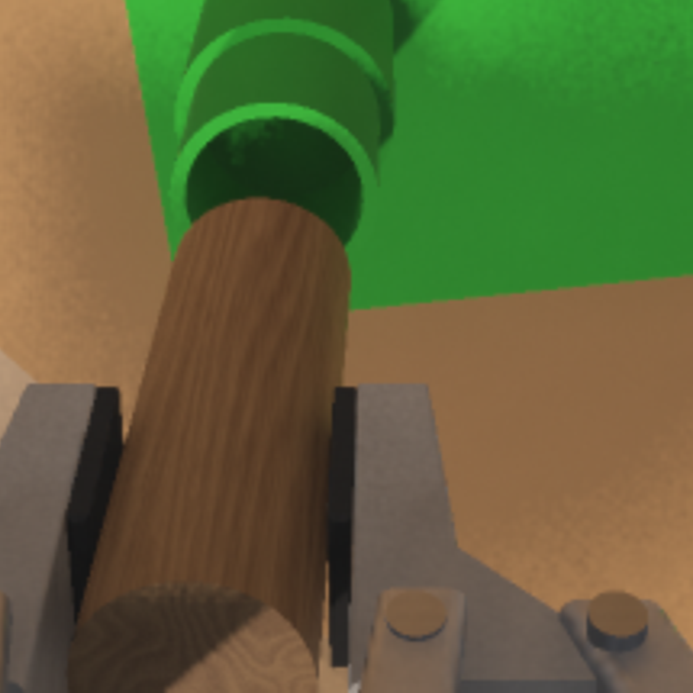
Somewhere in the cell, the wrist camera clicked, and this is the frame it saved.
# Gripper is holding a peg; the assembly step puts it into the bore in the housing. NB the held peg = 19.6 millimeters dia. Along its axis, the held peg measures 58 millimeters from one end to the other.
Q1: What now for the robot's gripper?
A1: Shift the peg 0.004 m away from the camera. Then guide it straight in.
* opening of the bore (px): (274, 198)
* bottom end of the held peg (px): (261, 277)
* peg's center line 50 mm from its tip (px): (205, 605)
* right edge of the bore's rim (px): (362, 209)
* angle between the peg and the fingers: 2 degrees
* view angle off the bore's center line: 28 degrees
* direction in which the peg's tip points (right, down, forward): [0.02, -0.35, 0.94]
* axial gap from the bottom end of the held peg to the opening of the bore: 0.026 m
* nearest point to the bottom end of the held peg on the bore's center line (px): (259, 307)
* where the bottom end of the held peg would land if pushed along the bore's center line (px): (276, 170)
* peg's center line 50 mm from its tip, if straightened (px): (219, 590)
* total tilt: 2 degrees
